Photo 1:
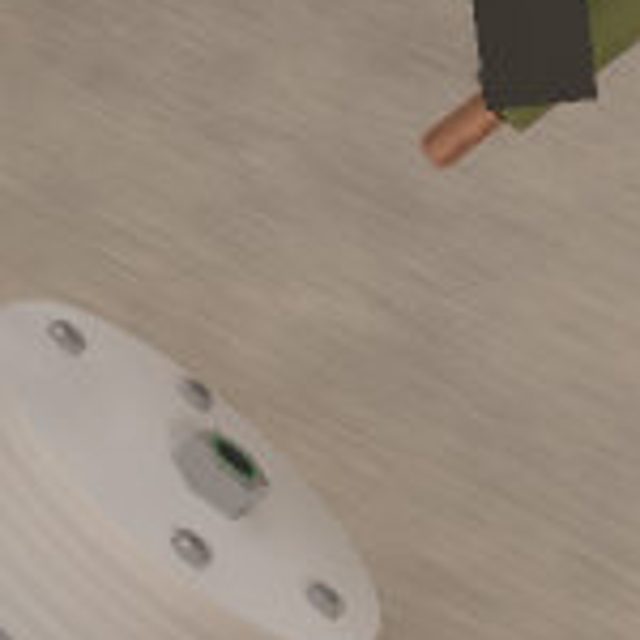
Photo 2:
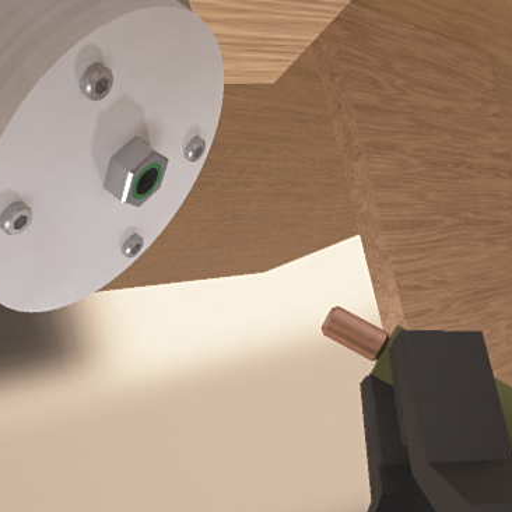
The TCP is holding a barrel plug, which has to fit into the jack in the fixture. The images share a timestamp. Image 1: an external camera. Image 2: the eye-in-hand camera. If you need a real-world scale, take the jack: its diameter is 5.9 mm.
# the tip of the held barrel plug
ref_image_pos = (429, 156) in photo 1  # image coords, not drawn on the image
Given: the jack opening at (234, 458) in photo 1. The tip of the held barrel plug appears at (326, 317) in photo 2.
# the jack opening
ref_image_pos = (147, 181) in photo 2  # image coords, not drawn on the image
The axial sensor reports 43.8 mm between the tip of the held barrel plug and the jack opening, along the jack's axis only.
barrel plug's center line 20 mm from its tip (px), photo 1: (554, 58)
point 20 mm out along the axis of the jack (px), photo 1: (336, 343)
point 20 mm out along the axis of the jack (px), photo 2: (230, 245)
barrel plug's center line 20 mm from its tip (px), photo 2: (431, 374)
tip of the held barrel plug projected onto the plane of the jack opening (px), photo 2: (123, 161)
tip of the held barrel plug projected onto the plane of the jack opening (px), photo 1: (207, 407)
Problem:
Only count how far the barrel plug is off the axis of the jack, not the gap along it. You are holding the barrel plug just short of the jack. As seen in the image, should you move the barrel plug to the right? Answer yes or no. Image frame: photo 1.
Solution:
Yes
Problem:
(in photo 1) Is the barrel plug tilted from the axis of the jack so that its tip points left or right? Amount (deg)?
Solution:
left, 10°
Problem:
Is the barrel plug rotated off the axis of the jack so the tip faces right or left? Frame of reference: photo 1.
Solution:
left
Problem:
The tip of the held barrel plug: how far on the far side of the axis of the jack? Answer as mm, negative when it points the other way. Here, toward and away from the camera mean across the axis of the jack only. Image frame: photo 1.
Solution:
8.3
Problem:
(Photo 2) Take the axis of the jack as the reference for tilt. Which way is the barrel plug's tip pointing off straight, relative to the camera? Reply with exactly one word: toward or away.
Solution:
toward
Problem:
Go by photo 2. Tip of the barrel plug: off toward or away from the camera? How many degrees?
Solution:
Toward, 5°
